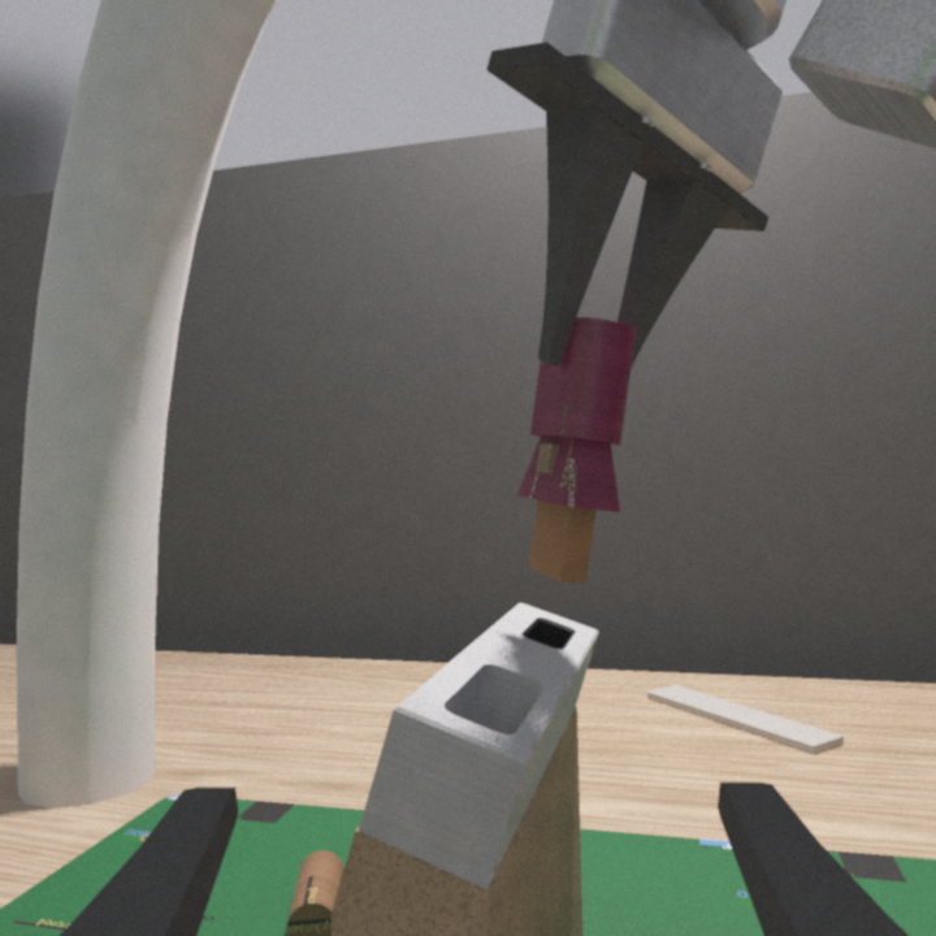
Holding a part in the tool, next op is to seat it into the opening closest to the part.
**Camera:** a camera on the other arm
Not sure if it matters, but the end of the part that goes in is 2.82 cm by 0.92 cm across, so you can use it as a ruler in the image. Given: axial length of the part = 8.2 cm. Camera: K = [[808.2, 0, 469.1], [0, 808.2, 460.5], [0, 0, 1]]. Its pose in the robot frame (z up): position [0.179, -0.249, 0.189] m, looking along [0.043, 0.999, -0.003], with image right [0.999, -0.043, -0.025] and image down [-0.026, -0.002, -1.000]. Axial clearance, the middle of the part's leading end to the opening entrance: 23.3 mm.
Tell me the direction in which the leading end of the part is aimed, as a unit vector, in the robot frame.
[-0.16, 0.01, -0.99]
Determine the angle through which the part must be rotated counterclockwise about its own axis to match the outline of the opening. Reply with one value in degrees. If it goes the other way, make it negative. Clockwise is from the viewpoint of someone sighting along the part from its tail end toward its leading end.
-33
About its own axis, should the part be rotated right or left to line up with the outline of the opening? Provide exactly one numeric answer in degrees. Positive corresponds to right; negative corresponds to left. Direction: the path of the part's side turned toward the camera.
-33
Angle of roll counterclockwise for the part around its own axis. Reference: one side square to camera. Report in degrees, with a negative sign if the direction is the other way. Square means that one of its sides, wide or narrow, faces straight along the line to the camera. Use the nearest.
25
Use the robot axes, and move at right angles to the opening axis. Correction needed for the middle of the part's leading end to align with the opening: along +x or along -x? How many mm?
+x, 6.9 mm
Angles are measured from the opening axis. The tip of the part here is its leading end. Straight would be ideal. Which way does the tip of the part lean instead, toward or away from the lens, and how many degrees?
Toward the lens, 4°
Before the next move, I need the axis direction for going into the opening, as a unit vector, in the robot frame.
[-0.30, 0.10, -0.95]
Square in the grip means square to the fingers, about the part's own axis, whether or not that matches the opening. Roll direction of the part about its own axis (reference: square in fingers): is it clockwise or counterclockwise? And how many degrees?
clockwise, 26°
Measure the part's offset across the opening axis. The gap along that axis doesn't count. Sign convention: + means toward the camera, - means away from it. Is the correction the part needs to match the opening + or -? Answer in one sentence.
The correction is -.
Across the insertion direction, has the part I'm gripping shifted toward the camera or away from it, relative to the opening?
It has shifted toward the camera.
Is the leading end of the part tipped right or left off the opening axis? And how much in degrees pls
right, 9°
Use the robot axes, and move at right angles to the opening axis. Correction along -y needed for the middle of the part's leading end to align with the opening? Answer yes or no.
no
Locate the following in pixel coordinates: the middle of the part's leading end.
[556, 575]
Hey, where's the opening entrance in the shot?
[549, 632]
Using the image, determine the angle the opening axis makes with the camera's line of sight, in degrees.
75°
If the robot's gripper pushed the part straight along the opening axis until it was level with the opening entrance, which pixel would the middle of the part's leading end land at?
[535, 641]
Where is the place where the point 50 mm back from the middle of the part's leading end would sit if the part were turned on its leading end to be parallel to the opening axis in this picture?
[600, 429]
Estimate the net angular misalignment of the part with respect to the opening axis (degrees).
10°
